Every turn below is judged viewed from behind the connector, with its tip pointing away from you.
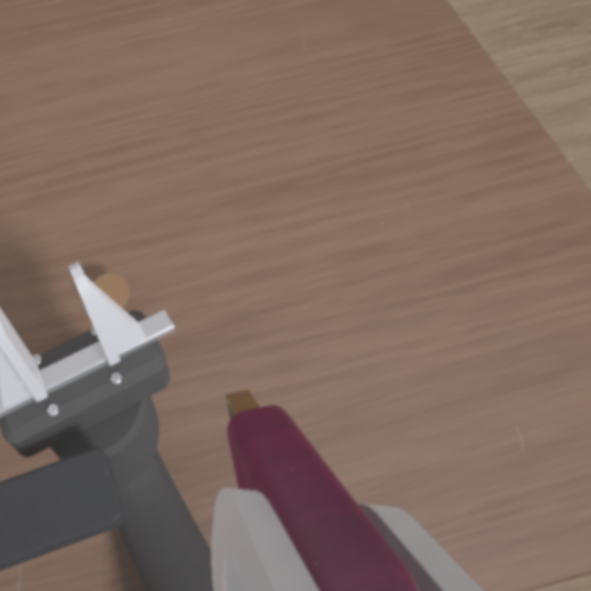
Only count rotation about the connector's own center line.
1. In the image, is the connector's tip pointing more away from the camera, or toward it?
Away
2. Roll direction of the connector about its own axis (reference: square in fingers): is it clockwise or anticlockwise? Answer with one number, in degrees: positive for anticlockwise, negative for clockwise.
18.2
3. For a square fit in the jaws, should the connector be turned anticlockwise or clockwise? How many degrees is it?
18.2° clockwise
